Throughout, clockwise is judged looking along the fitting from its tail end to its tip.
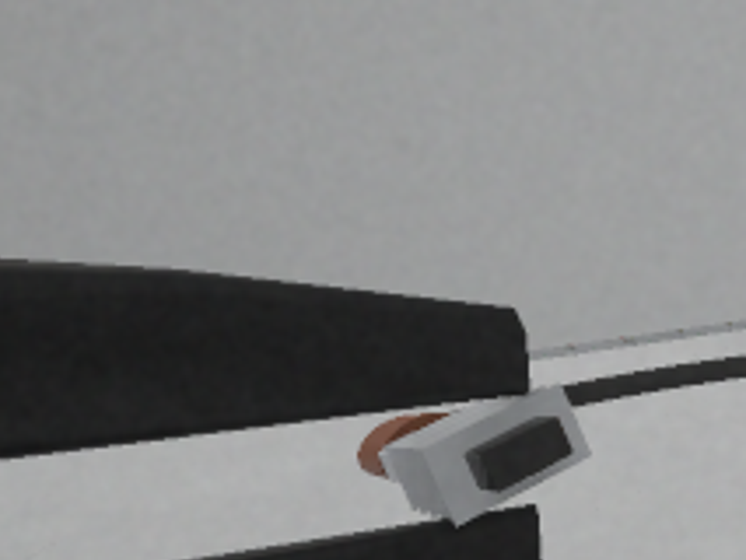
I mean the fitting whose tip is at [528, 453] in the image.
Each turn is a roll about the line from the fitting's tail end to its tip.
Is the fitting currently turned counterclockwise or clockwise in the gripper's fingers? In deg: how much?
clockwise, 19°

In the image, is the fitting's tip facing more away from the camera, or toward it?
toward

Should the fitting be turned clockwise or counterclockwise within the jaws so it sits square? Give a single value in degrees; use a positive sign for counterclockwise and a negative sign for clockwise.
19
